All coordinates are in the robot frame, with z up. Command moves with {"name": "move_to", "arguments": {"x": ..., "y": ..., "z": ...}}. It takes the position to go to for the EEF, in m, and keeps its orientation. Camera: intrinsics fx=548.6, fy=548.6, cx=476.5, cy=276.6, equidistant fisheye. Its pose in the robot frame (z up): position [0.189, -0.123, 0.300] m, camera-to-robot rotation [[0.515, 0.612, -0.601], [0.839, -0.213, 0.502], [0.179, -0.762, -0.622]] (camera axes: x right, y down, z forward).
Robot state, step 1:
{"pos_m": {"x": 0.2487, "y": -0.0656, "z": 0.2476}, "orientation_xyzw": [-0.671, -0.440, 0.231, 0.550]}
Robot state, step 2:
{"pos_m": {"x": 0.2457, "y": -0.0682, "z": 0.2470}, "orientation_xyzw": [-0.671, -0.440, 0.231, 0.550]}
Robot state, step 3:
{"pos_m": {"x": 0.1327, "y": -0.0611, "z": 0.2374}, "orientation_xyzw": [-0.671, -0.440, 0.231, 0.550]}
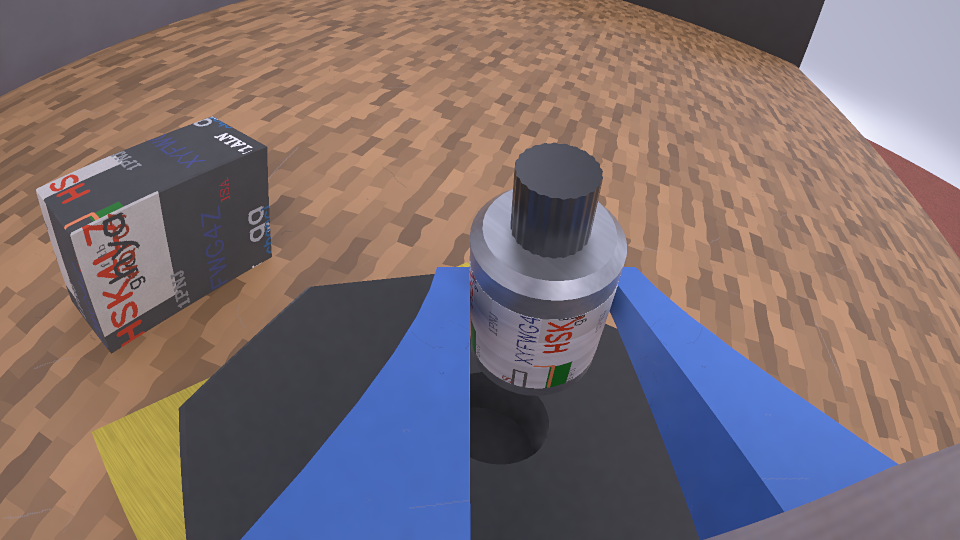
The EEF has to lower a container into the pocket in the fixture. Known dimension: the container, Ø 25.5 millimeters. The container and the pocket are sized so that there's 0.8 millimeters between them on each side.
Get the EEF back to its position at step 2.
{"name": "move_to", "arguments": {"x": 0.2457, "y": -0.0682, "z": 0.2470}}

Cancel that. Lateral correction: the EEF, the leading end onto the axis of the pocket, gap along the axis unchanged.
{"name": "move_to", "arguments": {"x": 0.1315, "y": -0.0639, "z": 0.2374}}
